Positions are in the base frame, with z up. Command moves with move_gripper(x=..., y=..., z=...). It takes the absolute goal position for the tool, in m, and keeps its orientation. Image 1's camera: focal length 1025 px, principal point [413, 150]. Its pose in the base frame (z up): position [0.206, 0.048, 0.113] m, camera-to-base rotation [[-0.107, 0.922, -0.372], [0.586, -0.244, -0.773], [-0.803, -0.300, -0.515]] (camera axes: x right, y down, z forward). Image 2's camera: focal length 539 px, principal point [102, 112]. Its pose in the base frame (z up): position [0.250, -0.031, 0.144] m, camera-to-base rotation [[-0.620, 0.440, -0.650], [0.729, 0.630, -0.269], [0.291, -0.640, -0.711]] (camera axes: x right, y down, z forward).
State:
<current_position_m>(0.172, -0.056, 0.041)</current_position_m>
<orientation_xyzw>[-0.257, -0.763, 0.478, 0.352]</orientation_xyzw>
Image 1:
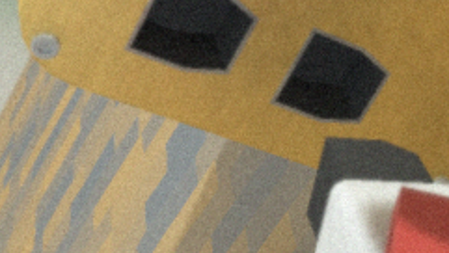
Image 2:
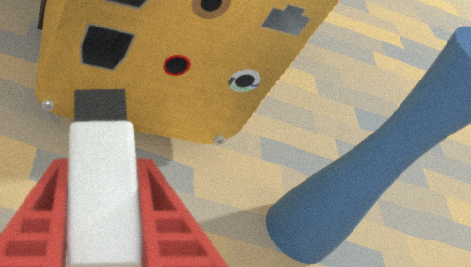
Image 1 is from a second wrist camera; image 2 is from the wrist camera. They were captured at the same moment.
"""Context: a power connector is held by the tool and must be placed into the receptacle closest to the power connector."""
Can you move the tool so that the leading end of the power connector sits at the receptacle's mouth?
move_gripper(x=0.151, y=-0.071, z=0.040)
